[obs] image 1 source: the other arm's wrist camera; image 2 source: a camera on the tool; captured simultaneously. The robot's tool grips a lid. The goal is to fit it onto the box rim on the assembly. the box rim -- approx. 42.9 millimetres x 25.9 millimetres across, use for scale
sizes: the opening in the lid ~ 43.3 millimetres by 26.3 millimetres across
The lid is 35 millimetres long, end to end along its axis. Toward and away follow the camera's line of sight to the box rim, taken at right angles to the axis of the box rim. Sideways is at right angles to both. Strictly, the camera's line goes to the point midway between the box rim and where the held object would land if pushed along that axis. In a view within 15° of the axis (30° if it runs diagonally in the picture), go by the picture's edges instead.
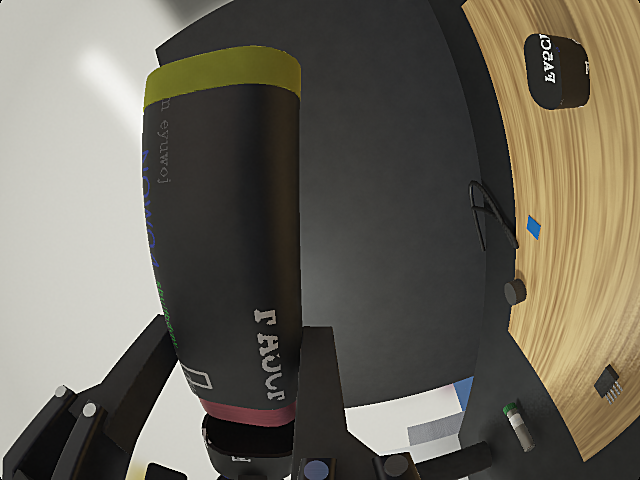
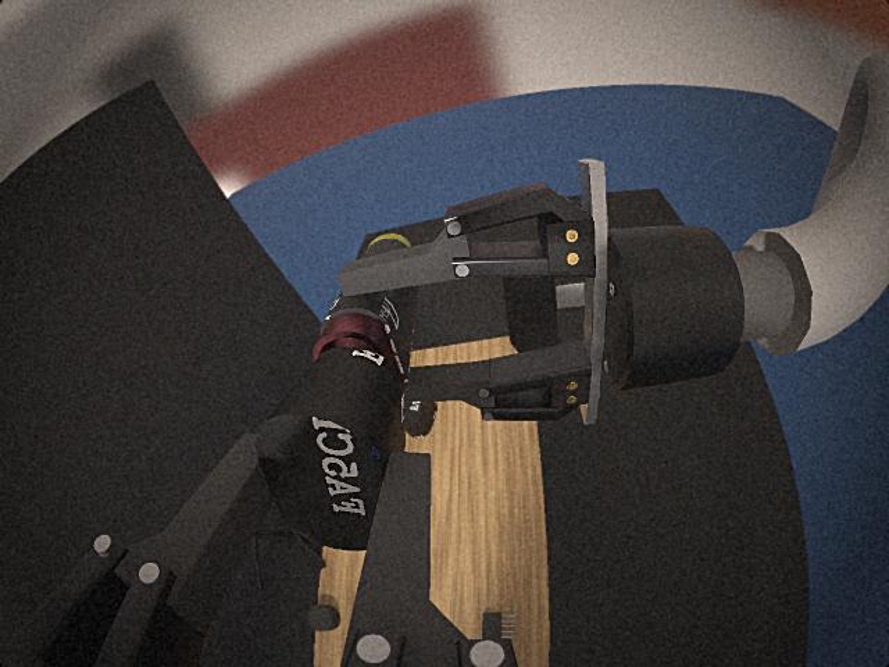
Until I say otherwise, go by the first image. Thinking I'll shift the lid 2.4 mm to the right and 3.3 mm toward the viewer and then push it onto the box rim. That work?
No. That move goes the wrong way. Tilt the lid's back end 9° to the right and 5° toward the viewer, pivoting on its leading end. Roll it 14° anticlockwise, as seen from its back end. Shift the lid 2.4 mm to the right and 3.3 mm away from the viewer. Then guide it straight on.
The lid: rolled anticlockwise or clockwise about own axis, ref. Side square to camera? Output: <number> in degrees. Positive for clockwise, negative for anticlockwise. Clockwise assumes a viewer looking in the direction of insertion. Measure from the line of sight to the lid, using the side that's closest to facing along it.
+3
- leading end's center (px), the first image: (253,429)
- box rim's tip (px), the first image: (250,399)
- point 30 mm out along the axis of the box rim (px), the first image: (260,434)
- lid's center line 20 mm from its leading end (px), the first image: (253,447)
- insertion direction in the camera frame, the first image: [0.00, -0.97, -0.25]
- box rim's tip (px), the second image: (357,382)
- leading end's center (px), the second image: (357,415)
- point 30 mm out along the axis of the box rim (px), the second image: (339,445)
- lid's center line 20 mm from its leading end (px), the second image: (339,456)
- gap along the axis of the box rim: 18.5 mm
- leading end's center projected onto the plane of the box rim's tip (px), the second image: (367,378)
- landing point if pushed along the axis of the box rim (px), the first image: (246,406)
